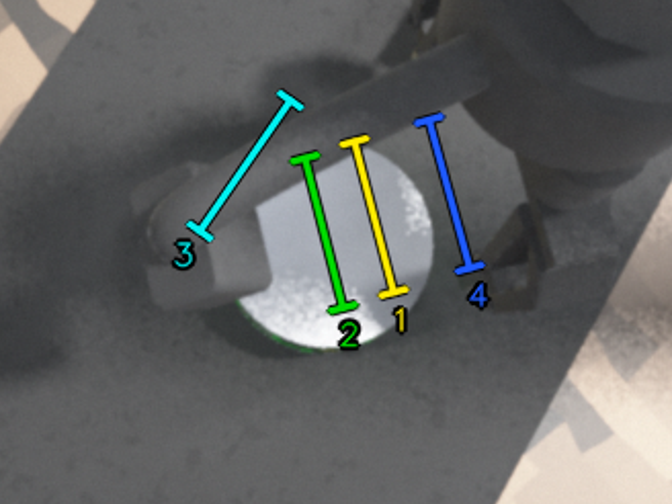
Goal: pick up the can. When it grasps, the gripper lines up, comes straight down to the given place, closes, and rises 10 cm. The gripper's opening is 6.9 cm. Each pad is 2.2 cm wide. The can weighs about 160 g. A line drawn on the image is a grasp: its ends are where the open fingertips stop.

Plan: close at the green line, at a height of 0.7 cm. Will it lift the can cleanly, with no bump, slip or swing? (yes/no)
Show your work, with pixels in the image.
Open fingertips: (304, 158) and (343, 307)
Way in: a finger hits the can at (375, 293).
Answer: no
